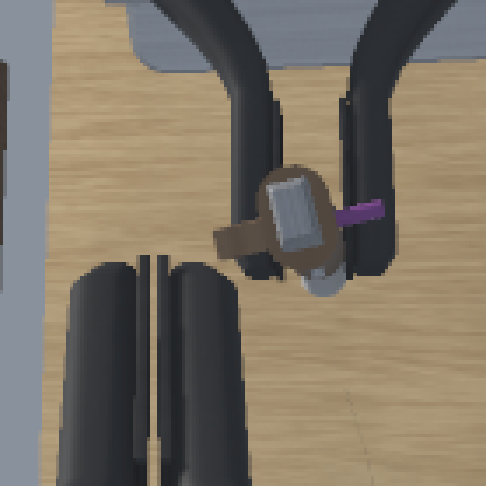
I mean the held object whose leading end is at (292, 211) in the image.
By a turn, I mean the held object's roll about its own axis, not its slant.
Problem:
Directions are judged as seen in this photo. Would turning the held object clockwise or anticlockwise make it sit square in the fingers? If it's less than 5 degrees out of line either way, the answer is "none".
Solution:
clockwise

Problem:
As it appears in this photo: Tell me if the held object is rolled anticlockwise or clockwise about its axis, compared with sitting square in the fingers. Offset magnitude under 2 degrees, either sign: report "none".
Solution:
anticlockwise

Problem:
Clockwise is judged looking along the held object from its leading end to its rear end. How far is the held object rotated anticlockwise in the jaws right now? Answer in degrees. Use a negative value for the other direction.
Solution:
11.3

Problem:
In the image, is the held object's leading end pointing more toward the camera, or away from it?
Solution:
toward

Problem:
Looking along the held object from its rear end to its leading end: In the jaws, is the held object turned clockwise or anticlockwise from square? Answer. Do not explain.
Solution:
clockwise
